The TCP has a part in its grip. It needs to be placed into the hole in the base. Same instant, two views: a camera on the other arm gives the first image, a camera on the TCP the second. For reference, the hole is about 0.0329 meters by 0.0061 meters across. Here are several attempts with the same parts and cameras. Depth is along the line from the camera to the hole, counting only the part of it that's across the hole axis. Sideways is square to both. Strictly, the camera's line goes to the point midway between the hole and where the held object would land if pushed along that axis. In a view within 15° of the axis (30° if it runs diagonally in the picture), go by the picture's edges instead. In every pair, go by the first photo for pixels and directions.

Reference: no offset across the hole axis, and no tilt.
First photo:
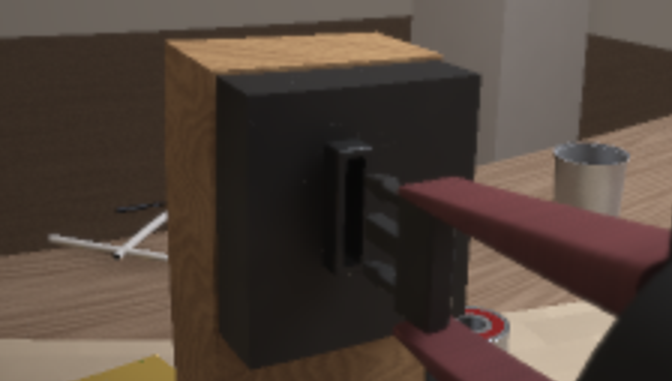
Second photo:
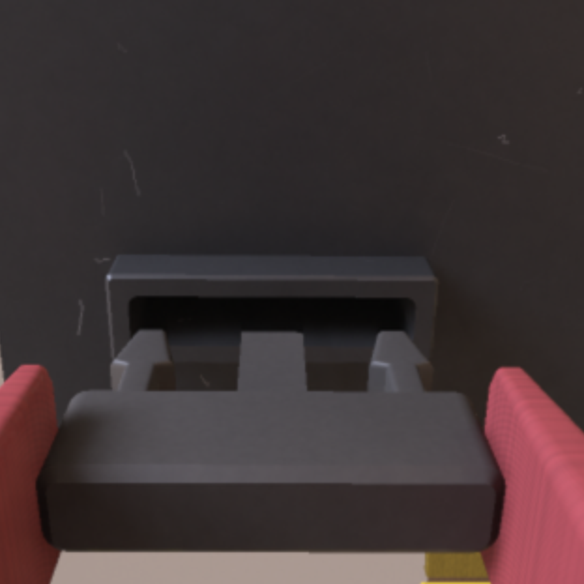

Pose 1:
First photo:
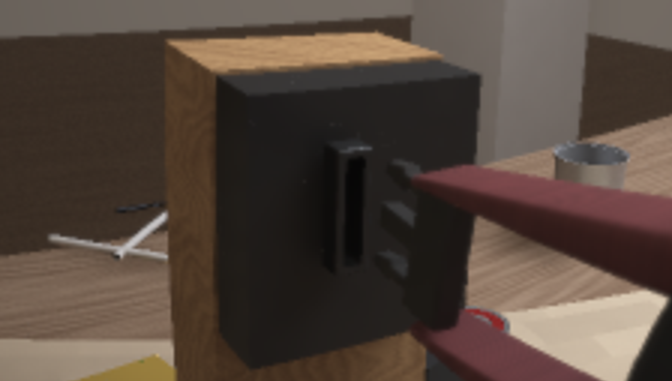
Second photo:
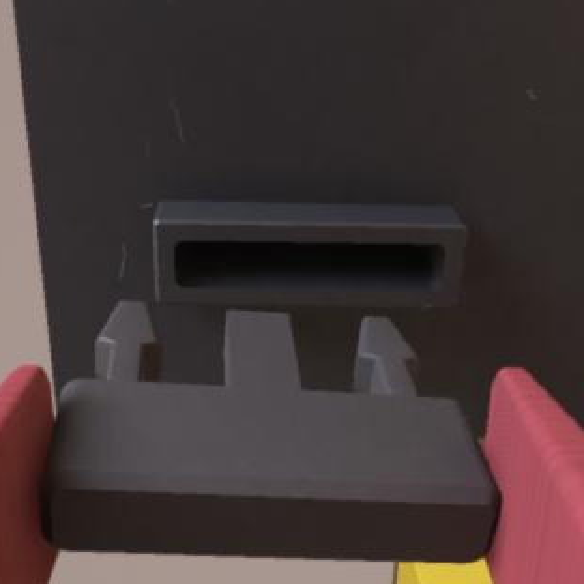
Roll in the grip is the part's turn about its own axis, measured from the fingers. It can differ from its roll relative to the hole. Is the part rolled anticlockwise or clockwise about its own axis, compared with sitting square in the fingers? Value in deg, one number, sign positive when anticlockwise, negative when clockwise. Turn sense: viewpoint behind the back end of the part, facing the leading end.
-6

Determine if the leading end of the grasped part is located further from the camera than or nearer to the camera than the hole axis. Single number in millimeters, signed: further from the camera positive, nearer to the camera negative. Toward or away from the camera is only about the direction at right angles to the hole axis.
-4.6

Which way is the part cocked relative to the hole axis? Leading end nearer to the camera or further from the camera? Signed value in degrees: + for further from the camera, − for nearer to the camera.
2

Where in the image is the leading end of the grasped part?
(388, 212)

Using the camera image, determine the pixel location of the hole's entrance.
(354, 213)

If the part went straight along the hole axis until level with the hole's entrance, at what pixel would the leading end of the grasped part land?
(352, 190)

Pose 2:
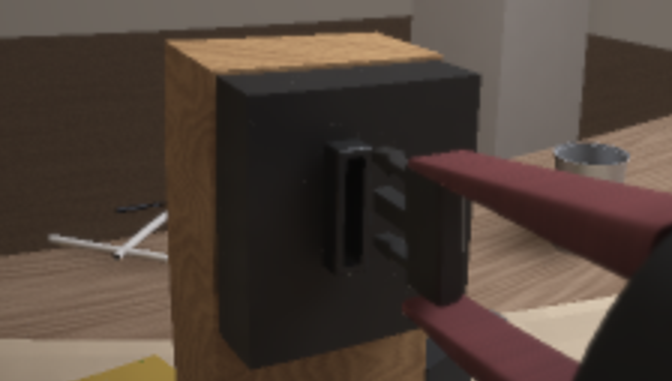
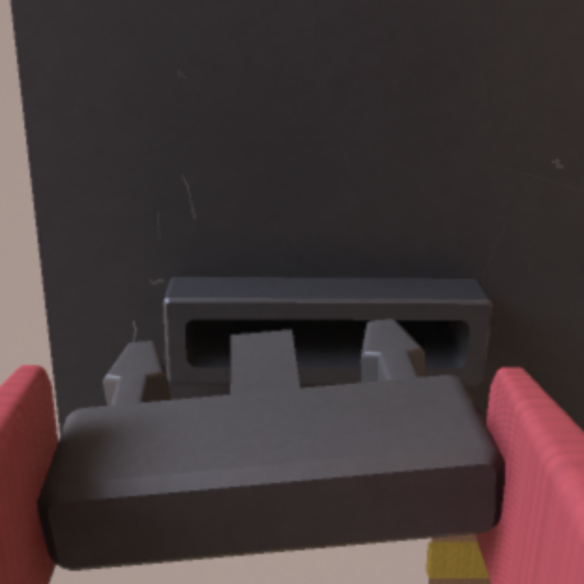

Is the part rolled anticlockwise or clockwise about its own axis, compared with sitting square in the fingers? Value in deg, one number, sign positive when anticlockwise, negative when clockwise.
5

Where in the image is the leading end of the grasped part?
(380, 197)

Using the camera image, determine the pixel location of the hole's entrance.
(354, 213)

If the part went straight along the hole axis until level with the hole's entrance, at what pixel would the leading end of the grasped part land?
(363, 187)

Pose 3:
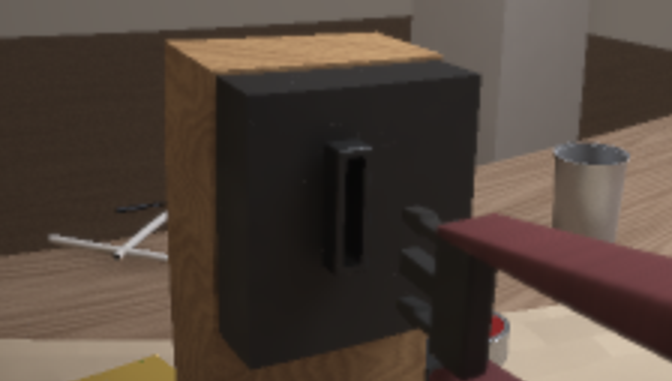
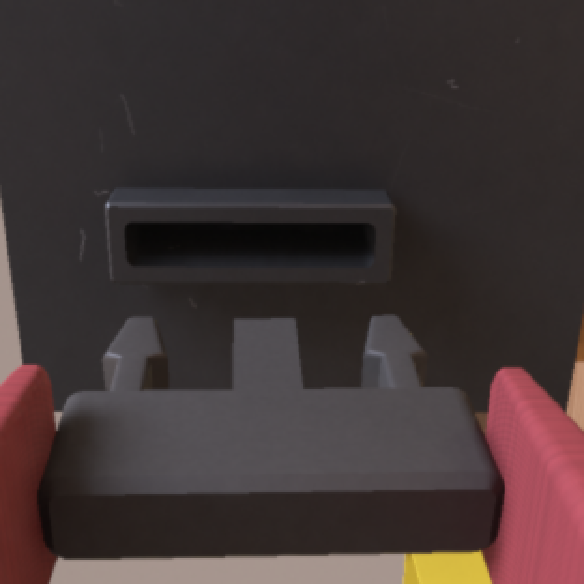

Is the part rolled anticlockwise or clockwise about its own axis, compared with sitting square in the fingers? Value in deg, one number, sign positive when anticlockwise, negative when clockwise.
0

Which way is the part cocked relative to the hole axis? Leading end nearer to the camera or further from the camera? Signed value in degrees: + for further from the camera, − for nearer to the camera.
2

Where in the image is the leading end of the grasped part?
(407, 258)

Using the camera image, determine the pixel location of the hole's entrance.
(354, 213)

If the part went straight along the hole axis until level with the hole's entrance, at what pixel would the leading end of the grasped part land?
(349, 220)

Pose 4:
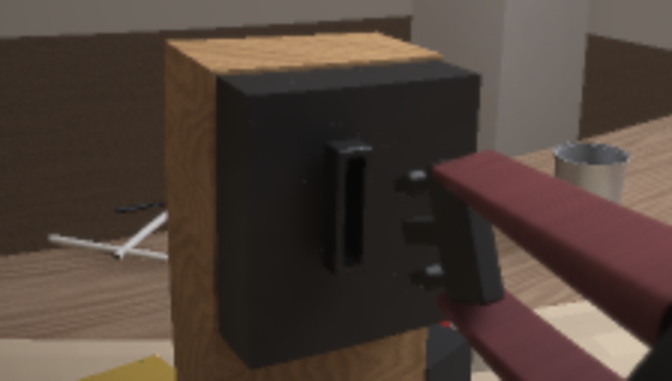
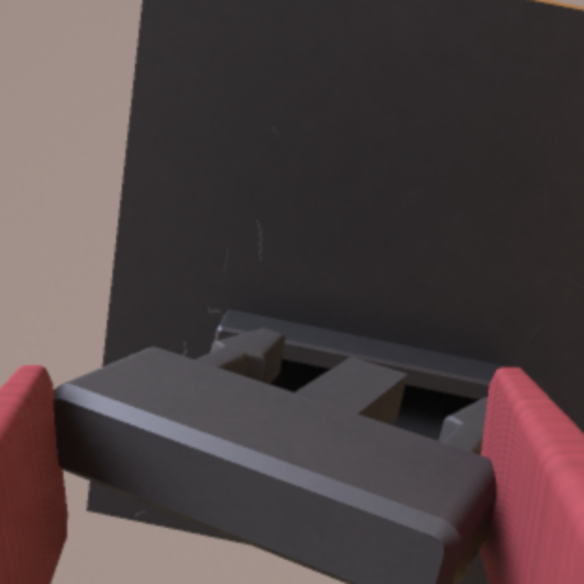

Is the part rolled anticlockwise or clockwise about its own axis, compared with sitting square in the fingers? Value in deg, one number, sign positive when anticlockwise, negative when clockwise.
-10

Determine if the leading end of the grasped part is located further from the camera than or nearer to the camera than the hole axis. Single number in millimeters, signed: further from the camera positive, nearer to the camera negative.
6.6

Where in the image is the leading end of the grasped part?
(410, 230)

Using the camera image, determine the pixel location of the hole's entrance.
(354, 213)

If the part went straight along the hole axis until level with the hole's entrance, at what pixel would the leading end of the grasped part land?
(378, 211)
